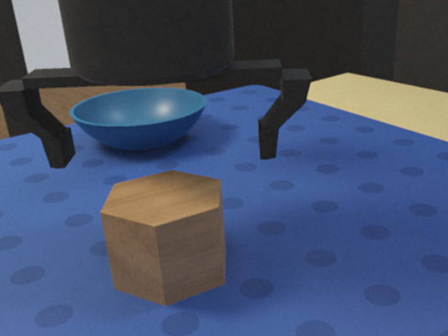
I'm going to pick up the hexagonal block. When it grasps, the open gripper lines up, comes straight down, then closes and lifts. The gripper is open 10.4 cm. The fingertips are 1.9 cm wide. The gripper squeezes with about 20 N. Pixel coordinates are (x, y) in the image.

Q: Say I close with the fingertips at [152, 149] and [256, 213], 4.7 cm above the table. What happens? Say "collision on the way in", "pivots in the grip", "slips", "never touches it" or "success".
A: never touches it
